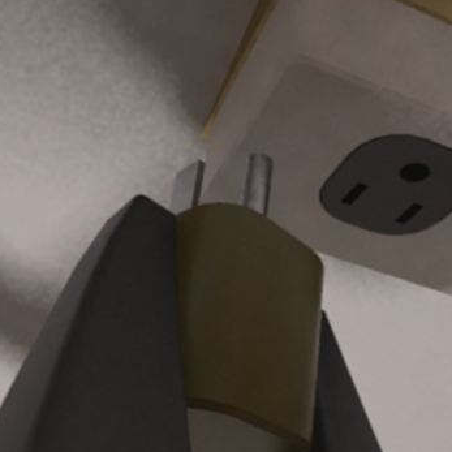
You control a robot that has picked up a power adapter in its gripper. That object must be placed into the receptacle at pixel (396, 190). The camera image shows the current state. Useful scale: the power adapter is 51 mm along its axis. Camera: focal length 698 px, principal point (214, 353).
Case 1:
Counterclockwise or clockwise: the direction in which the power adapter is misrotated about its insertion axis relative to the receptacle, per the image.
clockwise

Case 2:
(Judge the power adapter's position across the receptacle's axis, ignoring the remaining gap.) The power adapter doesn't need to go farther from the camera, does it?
Yes, it does.

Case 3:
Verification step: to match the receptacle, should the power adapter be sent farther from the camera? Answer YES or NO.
YES

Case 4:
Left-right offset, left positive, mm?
29.8 mm
